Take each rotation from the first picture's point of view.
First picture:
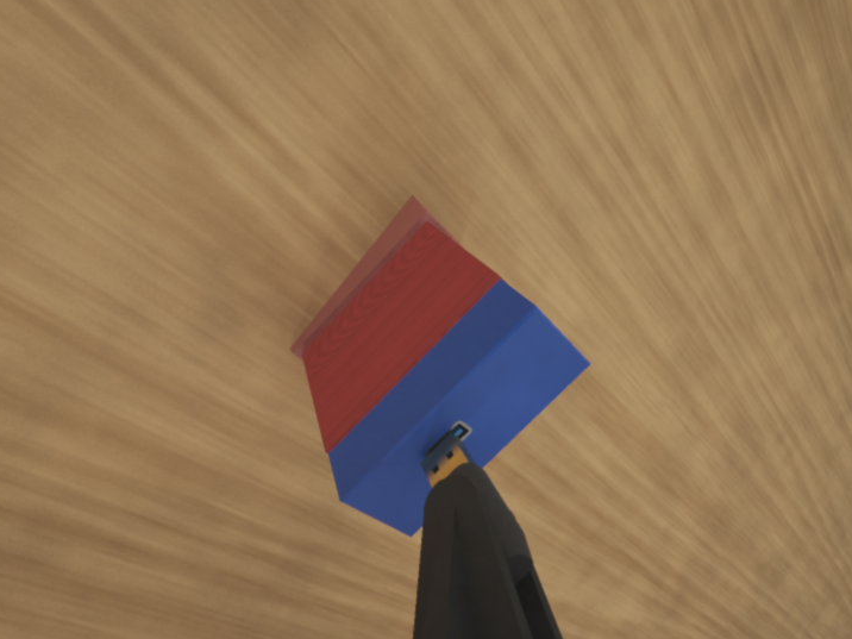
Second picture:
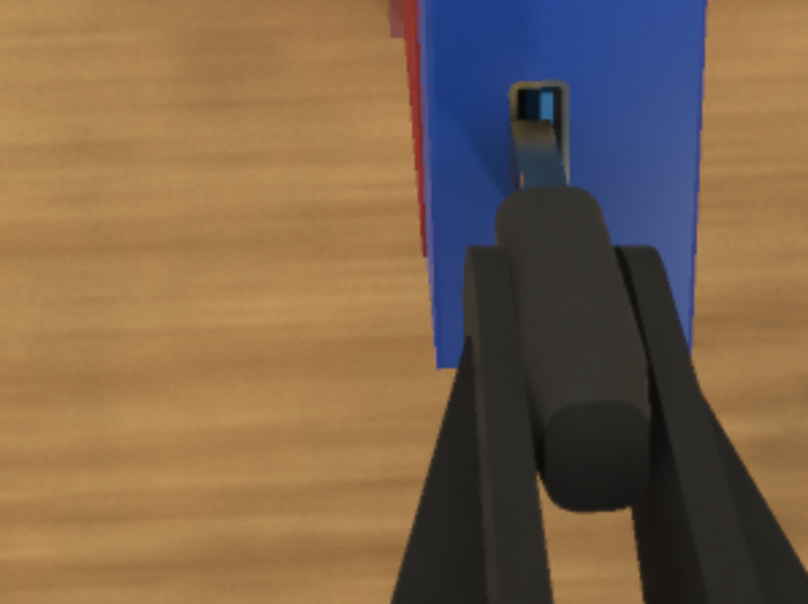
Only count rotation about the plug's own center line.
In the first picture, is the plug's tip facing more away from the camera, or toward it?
Away
